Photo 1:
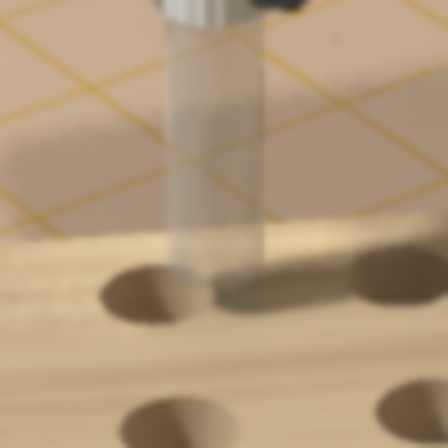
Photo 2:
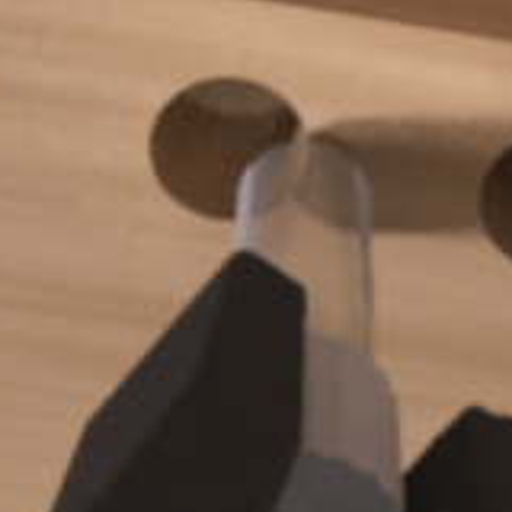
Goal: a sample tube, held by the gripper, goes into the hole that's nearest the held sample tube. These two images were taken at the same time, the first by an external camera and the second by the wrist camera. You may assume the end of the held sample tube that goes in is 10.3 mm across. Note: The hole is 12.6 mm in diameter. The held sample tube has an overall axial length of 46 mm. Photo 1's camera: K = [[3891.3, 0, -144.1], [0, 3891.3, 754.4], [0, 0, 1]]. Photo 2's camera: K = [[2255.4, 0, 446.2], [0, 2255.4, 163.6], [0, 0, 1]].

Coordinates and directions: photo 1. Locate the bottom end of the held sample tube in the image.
(215, 267)

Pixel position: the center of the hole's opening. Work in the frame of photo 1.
(157, 294)

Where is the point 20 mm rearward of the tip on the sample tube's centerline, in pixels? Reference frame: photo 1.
(215, 103)

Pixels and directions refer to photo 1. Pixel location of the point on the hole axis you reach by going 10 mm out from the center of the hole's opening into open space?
(155, 214)

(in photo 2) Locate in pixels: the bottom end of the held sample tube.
(304, 195)

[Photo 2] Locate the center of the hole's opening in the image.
(229, 150)

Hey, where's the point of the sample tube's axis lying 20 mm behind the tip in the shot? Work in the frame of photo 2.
(302, 322)

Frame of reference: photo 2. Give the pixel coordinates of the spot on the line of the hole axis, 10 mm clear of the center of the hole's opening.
(222, 207)

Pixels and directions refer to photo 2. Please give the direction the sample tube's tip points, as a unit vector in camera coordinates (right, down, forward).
[-0.05, -0.43, 0.90]

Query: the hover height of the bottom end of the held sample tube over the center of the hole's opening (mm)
3.6

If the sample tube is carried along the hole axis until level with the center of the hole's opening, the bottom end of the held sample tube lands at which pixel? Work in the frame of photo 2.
(305, 175)

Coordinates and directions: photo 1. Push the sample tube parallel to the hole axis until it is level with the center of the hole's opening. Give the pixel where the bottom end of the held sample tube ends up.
(215, 295)
